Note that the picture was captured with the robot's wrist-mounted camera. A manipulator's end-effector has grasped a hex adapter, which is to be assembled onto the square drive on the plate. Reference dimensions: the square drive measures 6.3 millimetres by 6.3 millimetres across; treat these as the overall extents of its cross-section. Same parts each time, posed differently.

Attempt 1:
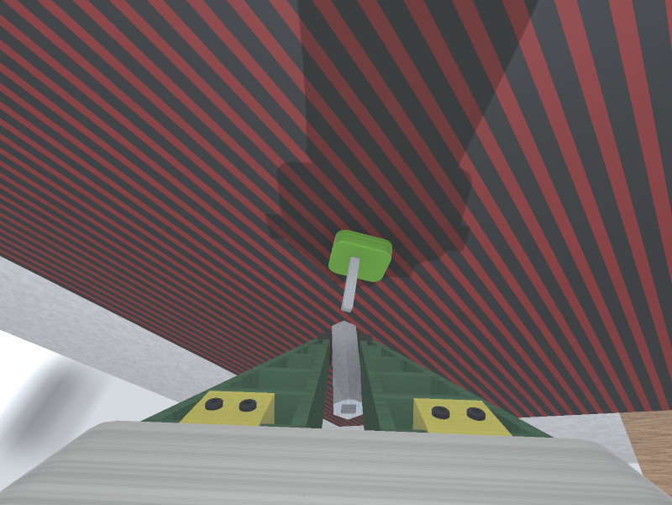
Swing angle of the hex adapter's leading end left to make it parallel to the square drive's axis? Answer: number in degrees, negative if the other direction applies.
-9
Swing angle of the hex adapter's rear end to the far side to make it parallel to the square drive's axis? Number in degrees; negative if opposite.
18
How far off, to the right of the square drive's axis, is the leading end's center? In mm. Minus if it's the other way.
0.2
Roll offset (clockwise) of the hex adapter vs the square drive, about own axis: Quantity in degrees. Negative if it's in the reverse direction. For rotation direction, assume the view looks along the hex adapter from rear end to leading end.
-11
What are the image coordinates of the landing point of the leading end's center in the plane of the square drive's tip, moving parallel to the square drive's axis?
(347, 308)

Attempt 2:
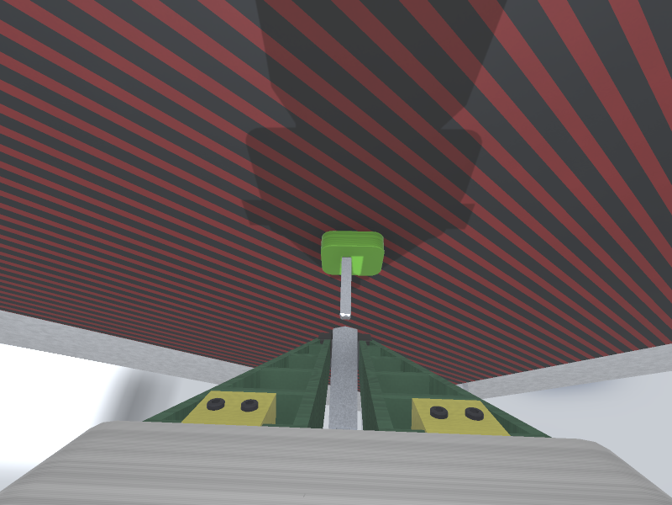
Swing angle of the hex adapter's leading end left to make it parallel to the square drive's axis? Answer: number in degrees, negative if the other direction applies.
0
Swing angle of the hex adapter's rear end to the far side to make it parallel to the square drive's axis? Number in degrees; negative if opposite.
0
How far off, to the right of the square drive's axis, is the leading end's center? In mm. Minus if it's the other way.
0.0
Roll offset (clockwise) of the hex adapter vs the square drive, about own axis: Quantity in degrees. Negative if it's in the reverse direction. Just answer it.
0
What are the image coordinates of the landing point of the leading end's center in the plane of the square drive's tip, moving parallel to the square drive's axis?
(345, 318)

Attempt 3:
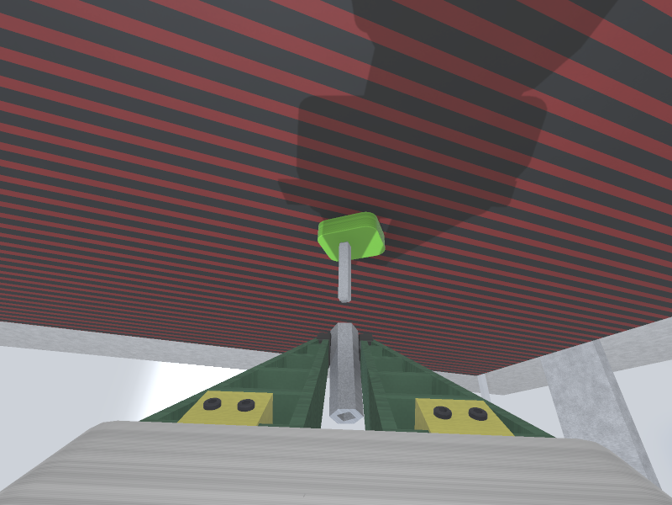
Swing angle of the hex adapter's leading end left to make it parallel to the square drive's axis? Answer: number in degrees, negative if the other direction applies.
-2
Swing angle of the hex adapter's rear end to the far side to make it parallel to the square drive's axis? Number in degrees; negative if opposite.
20
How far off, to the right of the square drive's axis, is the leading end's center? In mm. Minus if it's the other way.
0.0
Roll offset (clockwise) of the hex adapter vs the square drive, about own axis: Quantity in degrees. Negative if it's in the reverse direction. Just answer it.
-9
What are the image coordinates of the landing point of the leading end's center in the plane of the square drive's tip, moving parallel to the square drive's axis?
(344, 302)

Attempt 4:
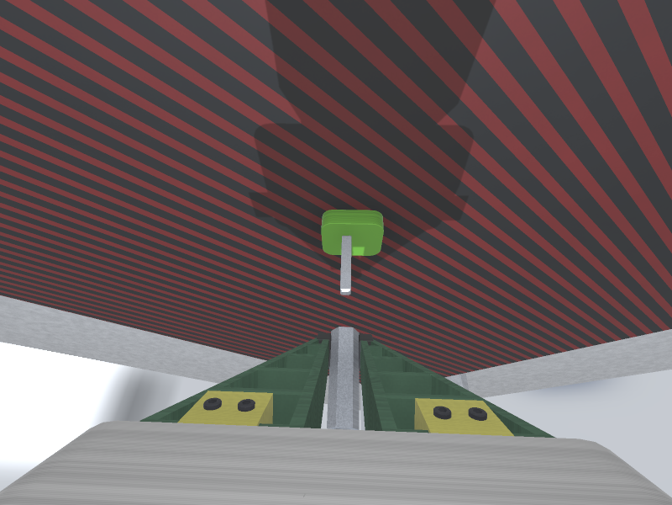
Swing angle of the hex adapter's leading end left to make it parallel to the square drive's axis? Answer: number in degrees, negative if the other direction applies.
0
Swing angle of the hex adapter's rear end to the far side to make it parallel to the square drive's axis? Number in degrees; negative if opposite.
0
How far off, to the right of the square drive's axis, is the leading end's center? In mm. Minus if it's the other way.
0.3
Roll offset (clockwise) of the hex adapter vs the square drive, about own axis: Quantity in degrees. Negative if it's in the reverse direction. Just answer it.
-25
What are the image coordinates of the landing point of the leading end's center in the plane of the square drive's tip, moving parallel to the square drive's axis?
(345, 297)
